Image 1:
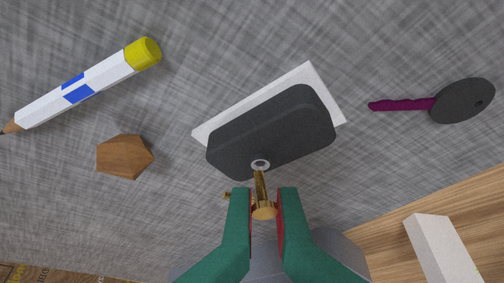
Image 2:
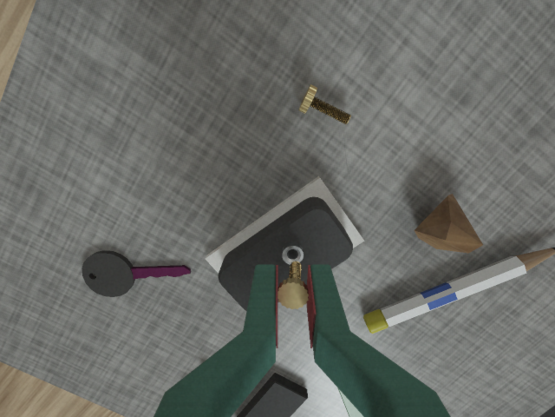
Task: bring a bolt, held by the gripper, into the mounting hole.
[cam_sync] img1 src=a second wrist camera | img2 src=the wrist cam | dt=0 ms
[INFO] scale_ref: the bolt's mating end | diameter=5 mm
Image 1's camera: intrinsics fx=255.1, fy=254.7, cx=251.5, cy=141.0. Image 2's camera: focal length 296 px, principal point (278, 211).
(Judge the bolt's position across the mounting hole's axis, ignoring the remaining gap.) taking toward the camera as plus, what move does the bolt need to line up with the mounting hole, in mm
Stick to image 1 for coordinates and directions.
-2.0 mm
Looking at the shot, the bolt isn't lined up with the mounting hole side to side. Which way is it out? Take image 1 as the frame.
Left
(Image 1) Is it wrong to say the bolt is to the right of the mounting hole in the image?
Yes
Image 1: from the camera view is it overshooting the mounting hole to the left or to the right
to the left
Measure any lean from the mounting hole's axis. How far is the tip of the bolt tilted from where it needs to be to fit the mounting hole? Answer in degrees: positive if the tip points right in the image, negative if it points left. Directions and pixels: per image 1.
-6°
